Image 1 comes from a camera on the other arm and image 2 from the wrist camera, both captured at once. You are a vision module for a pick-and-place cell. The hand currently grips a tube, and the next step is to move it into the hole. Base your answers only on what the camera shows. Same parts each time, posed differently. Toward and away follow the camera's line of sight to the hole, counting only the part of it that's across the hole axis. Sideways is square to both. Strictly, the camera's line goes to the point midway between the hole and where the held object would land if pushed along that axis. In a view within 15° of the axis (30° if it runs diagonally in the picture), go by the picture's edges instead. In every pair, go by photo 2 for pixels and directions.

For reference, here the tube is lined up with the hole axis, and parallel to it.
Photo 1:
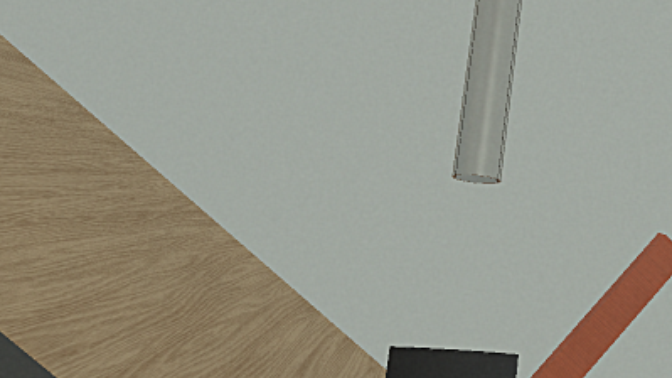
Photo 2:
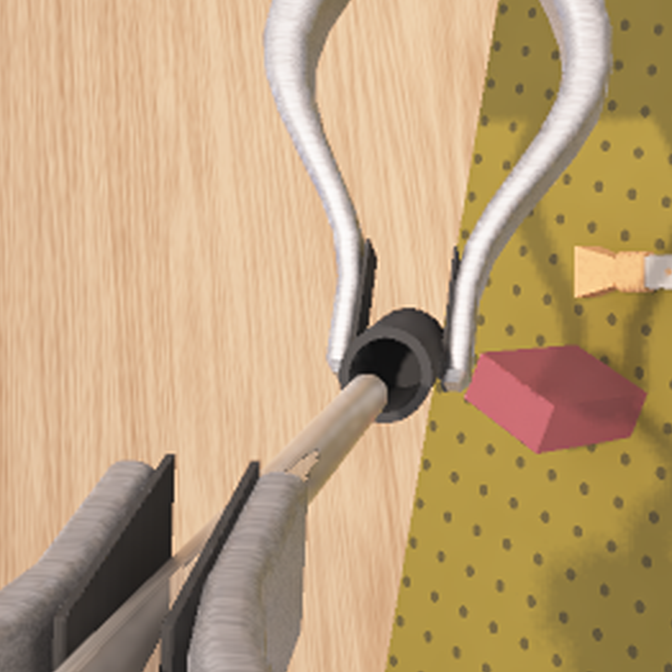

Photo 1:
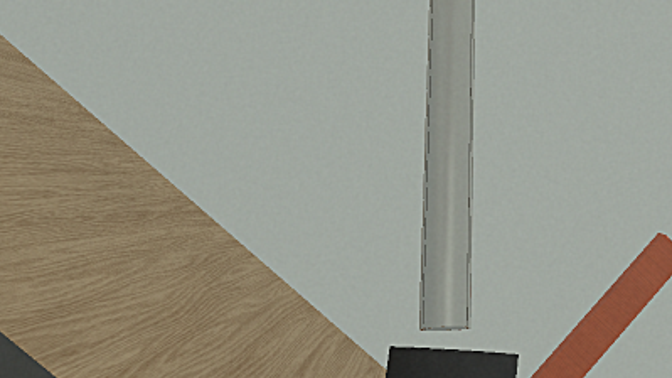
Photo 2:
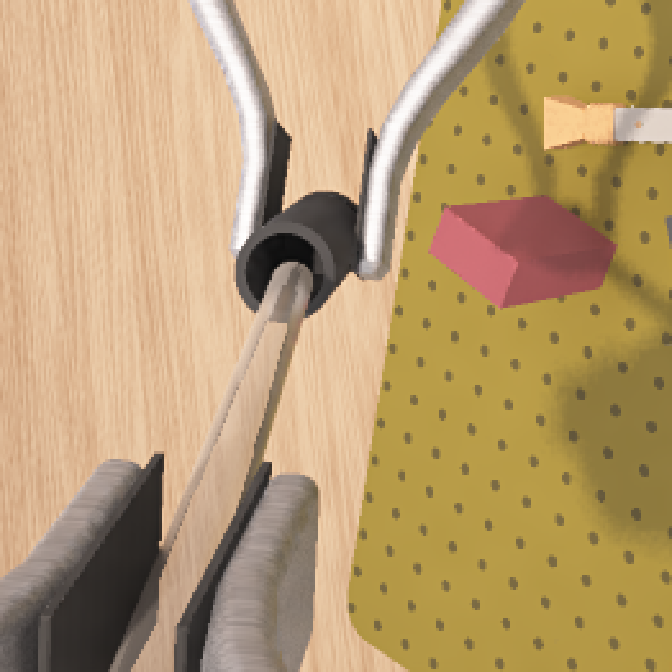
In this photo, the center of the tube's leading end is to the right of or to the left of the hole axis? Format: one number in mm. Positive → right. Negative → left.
1.8
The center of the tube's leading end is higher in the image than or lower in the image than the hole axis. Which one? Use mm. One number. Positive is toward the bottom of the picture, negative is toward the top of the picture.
1.0
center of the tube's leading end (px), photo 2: (292, 282)
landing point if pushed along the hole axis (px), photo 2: (295, 278)

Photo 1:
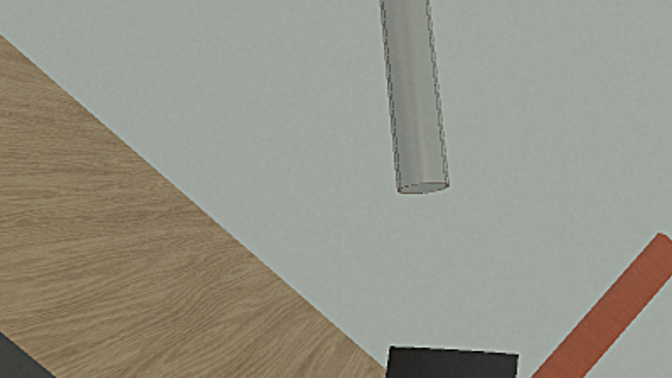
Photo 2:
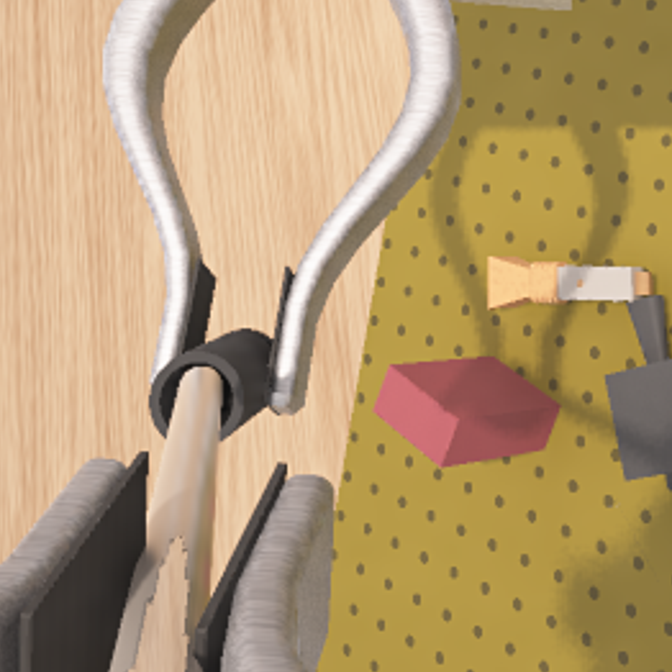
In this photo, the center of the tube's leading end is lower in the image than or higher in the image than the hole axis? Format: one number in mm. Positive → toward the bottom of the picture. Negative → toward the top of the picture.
-1.4
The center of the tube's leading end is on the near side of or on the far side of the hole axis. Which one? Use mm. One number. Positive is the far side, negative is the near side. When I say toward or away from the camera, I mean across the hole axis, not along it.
-7.7
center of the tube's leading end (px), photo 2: (200, 387)
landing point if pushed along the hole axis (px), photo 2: (231, 369)

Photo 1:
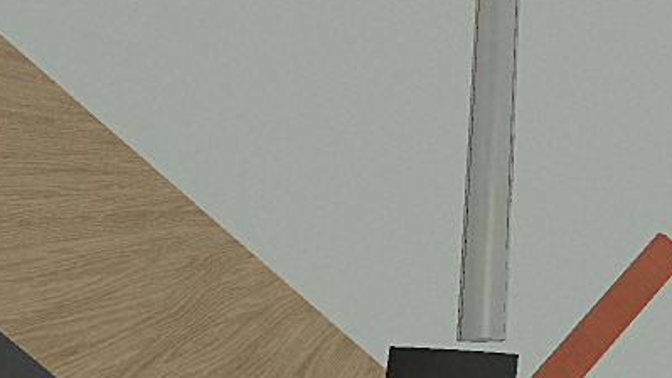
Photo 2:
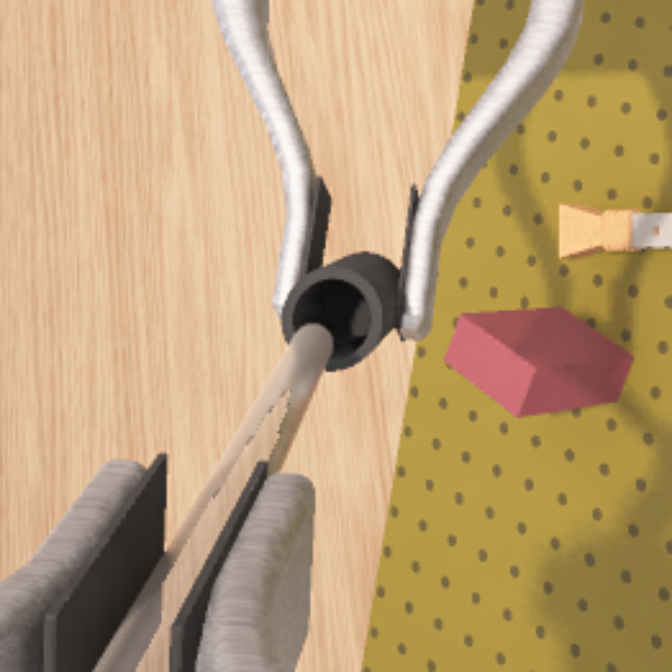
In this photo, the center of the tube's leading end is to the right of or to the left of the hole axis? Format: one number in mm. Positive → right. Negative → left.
-2.8
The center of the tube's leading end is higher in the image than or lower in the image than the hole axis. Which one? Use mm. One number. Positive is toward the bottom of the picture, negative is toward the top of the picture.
3.9
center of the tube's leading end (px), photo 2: (312, 345)
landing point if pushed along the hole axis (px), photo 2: (314, 343)

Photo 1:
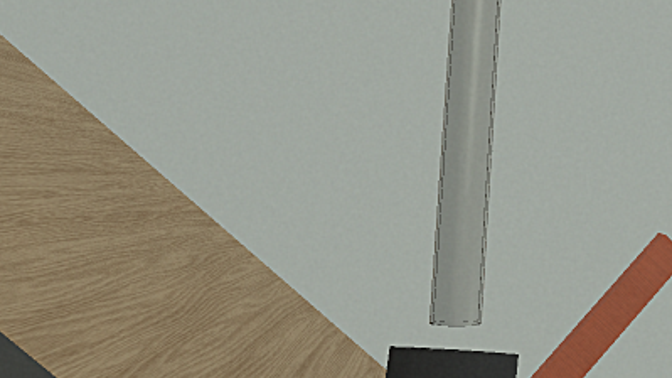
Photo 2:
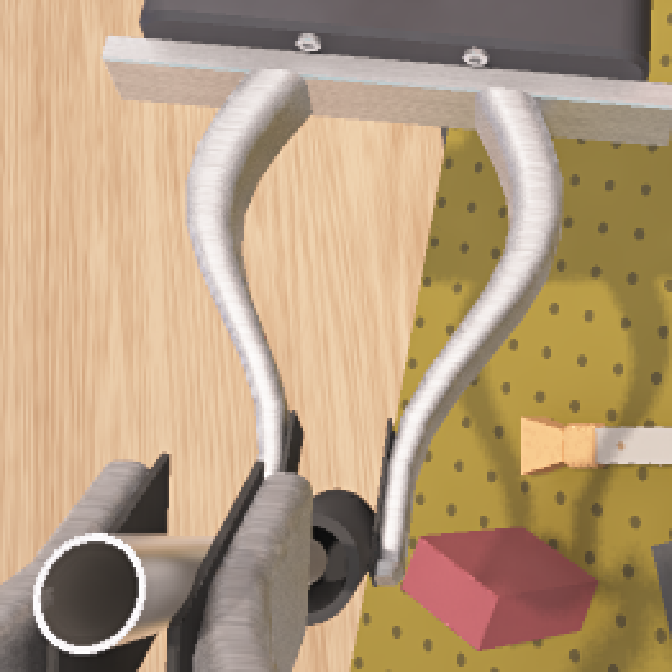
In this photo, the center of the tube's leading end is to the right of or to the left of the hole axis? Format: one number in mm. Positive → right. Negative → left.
0.1
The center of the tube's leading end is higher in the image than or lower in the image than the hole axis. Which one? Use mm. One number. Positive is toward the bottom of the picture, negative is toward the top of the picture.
-1.6
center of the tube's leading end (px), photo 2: (305, 561)
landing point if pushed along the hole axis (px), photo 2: (308, 558)
